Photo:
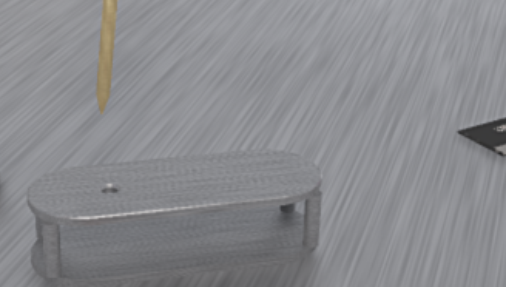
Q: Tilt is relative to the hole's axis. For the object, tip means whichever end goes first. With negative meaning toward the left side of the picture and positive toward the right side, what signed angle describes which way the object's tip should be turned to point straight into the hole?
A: +6°
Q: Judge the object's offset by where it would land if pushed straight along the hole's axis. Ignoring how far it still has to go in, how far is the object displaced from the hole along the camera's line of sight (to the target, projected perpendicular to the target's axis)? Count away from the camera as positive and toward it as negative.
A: -4 mm
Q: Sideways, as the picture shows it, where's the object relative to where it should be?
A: Too far left
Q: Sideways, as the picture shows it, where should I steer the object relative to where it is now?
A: Further right
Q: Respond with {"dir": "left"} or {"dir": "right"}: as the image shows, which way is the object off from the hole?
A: {"dir": "left"}
